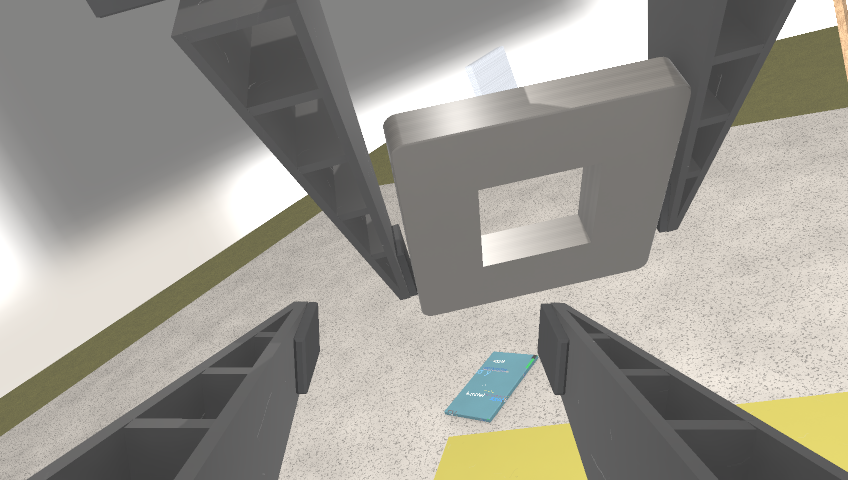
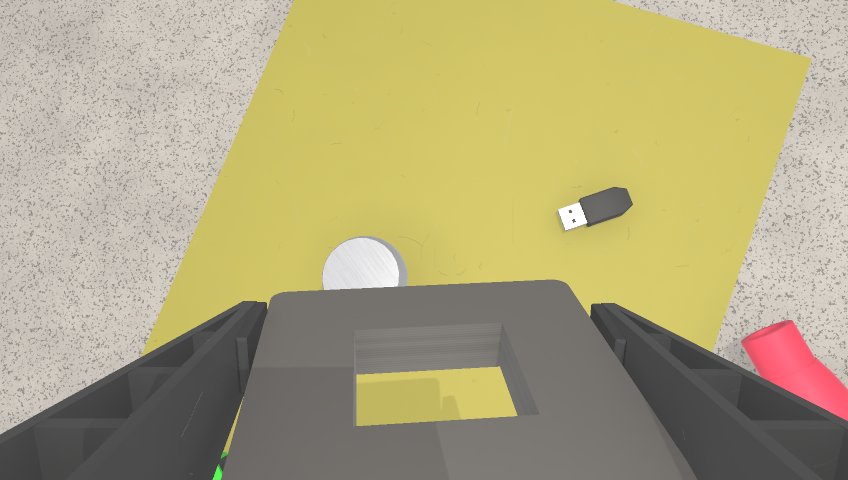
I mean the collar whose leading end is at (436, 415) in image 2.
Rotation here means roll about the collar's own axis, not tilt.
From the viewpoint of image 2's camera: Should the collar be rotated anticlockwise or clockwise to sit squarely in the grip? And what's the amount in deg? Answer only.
clockwise, 4°
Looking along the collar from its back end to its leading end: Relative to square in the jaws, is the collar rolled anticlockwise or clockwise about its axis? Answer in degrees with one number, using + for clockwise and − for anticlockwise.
-4
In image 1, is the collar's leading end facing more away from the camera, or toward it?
toward
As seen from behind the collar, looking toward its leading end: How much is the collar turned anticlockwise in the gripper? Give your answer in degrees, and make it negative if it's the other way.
4
